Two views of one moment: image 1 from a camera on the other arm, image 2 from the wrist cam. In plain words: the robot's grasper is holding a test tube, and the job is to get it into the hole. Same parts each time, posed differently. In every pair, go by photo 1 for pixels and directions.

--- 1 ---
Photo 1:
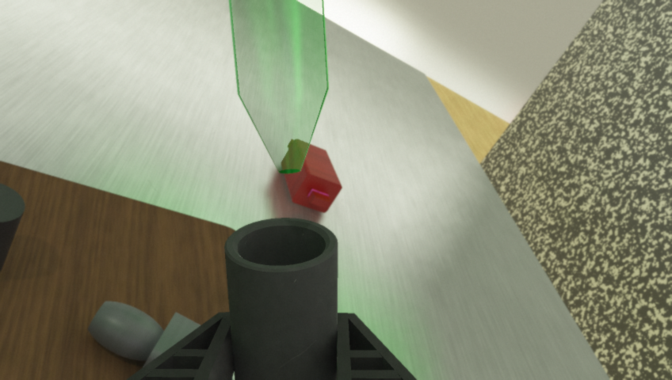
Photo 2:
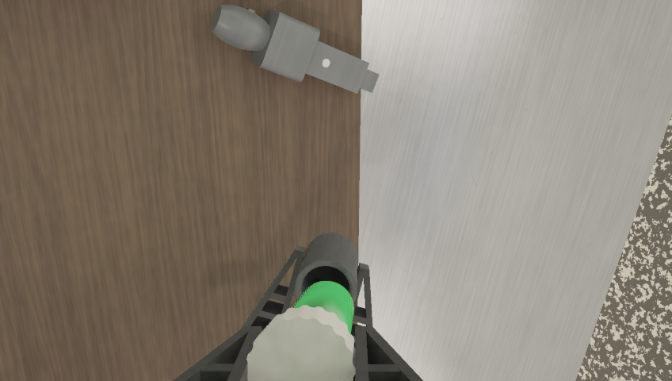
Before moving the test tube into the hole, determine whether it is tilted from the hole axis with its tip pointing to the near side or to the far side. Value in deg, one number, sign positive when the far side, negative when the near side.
-10

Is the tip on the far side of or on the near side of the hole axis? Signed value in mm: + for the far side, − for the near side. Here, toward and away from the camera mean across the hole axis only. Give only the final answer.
1.6
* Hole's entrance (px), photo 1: (281, 241)

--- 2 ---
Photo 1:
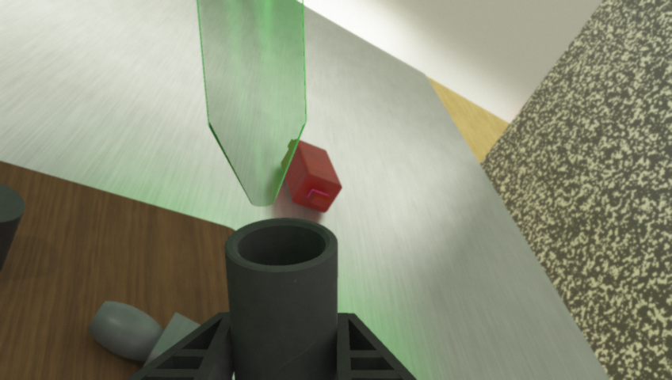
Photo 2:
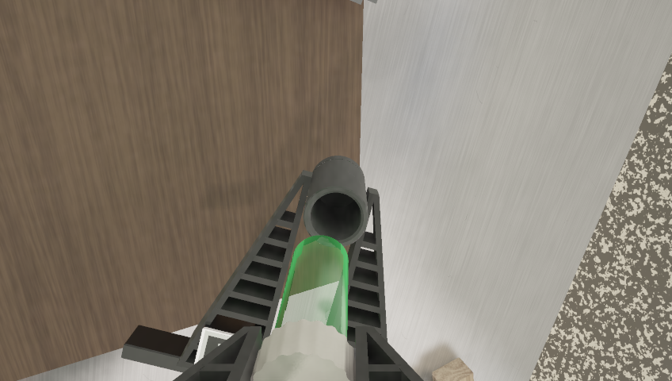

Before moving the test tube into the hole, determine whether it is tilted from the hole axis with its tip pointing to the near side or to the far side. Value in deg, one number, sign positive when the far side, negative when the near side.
-1

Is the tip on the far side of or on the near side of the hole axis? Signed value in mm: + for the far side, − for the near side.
-4.9
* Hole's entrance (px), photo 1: (281, 241)

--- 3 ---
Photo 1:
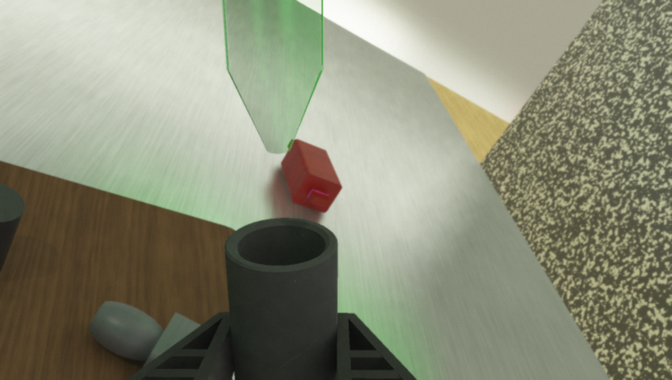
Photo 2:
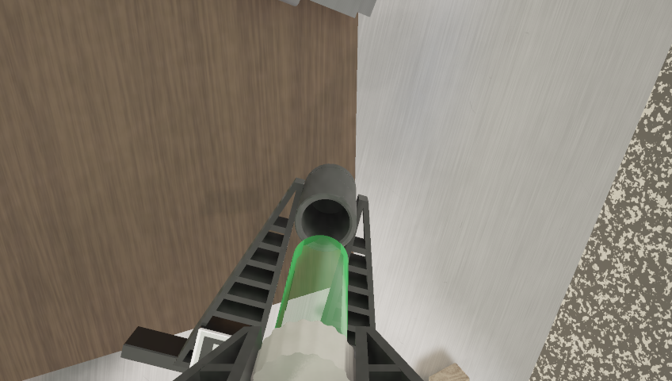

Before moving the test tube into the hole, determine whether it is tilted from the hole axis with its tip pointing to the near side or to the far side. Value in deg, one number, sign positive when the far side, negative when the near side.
0

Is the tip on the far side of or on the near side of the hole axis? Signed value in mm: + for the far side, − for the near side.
0.0
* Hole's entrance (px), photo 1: (281, 241)

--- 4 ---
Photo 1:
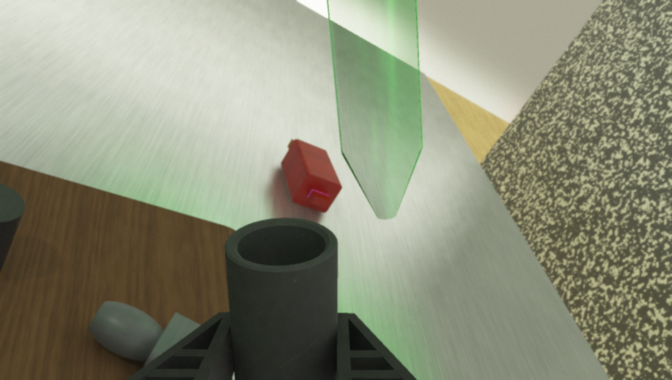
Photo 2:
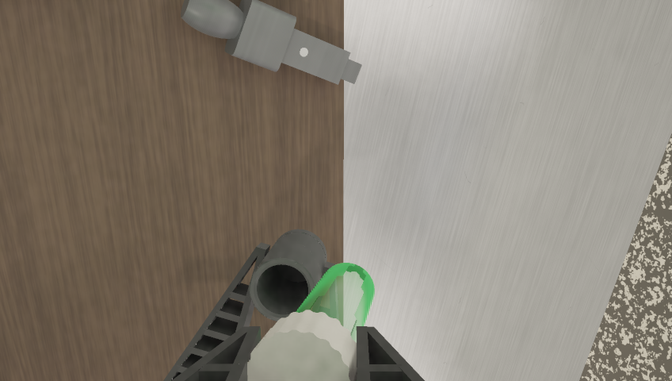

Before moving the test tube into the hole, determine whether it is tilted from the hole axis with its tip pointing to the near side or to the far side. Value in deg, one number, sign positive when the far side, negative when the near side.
-2

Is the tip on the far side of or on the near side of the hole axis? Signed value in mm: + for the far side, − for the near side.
10.6
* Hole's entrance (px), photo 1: (281, 241)

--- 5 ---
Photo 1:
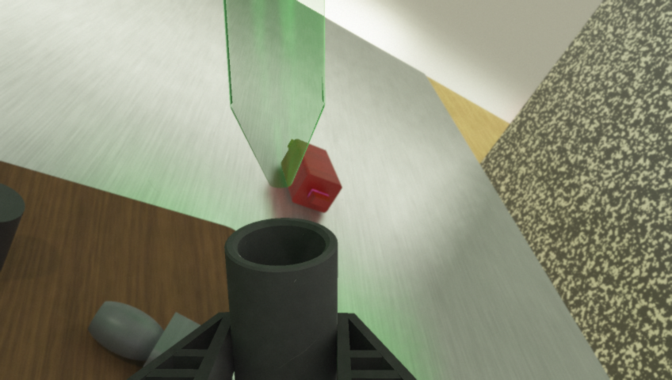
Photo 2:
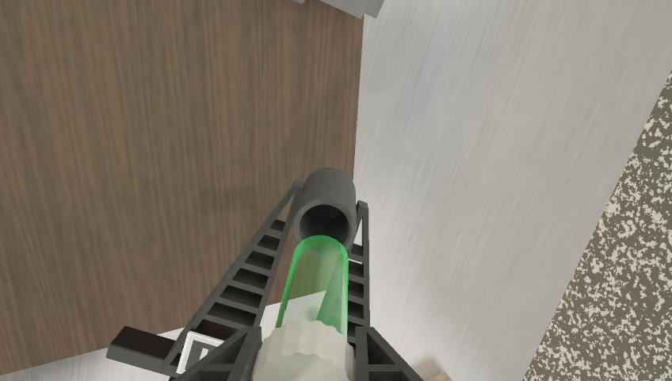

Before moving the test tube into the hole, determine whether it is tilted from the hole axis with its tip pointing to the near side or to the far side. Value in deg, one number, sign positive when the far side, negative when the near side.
0

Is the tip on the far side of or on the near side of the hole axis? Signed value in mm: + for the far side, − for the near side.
-0.1
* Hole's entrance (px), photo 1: (281, 241)

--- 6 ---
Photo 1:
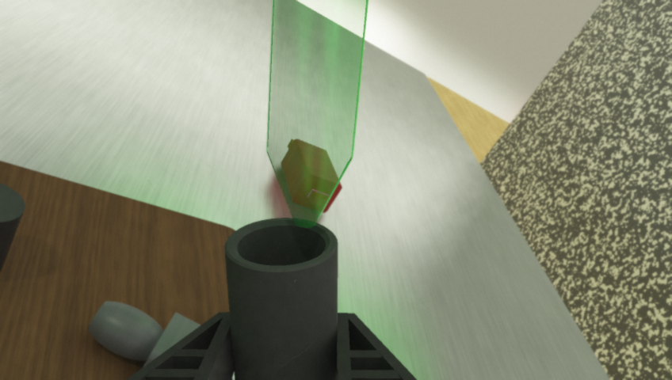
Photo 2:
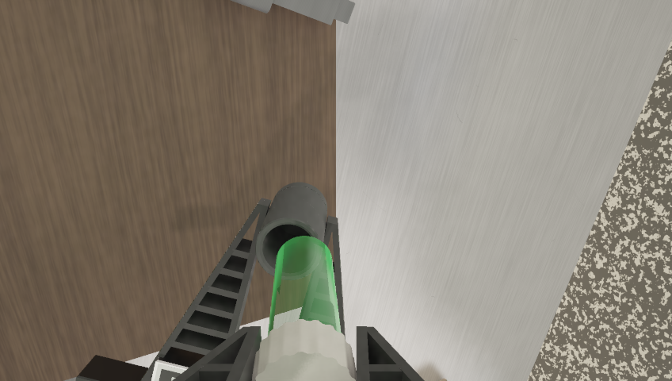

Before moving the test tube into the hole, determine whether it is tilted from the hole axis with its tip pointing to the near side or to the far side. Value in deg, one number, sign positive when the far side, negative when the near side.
-1

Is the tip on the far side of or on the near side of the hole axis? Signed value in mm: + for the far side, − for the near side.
3.7
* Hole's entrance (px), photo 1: (281, 241)
